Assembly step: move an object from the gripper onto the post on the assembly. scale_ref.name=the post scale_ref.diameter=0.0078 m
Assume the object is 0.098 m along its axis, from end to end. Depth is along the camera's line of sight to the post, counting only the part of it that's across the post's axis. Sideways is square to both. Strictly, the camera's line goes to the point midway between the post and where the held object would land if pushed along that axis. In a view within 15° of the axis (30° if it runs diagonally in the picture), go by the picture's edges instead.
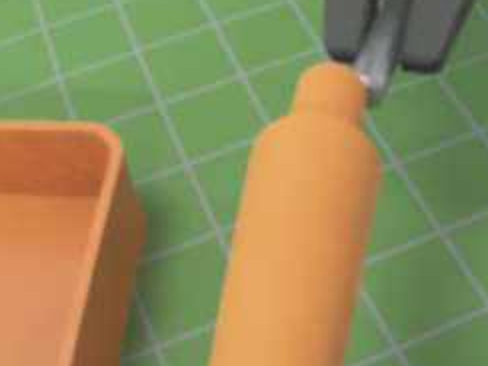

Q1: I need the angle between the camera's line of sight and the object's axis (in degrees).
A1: 33°
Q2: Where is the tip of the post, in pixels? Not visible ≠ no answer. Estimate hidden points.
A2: (361,96)
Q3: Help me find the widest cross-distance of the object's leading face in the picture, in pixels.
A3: 69 px
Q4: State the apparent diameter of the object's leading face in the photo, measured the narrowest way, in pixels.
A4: 58 px
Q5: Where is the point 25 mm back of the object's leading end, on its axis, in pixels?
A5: (314,174)
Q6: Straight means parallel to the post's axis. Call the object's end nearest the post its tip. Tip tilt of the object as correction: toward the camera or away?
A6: As correction, the tip should be tilted 9° toward the camera.
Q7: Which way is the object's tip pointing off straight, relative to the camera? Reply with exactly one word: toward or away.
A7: away
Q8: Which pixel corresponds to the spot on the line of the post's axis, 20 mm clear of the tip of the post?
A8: (330,169)
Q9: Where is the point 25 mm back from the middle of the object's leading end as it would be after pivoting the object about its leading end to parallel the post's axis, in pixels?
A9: (288,184)
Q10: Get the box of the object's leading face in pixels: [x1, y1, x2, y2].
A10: [297, 62, 366, 121]
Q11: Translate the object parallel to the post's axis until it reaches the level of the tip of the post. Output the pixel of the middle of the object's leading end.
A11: (334,87)
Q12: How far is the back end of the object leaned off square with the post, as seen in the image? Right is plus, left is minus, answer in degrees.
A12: 7°
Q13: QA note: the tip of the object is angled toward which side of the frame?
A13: Left
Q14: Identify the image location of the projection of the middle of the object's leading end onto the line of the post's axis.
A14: (359,101)
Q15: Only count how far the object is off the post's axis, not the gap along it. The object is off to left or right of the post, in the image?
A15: Left
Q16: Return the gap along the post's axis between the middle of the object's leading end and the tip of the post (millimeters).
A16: 1.4 mm
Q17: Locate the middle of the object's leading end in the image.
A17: (332,92)
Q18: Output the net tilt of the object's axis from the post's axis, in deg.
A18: 12°
